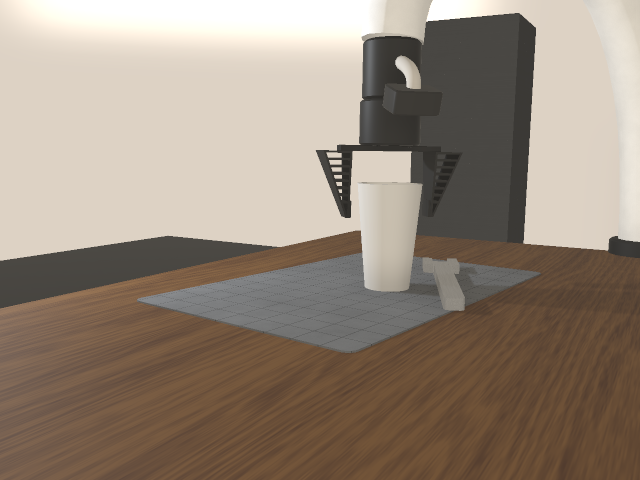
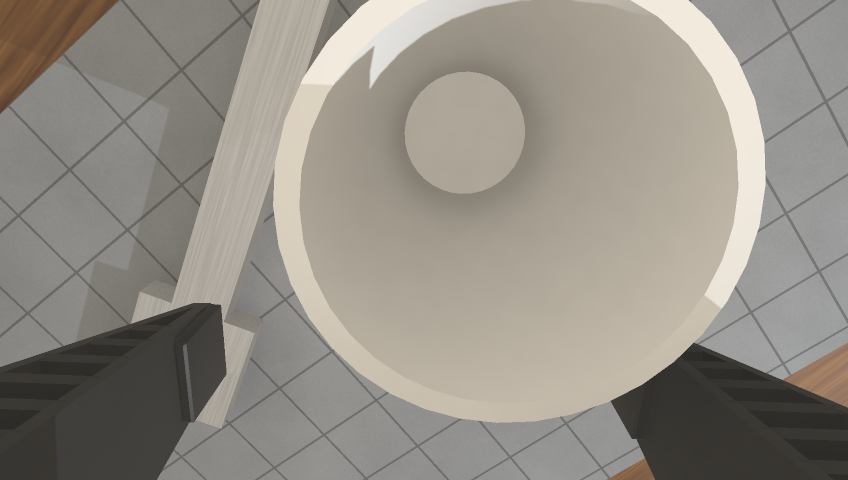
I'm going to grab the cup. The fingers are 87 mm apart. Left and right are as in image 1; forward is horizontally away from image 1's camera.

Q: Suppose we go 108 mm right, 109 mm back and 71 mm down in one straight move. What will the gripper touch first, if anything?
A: The cup
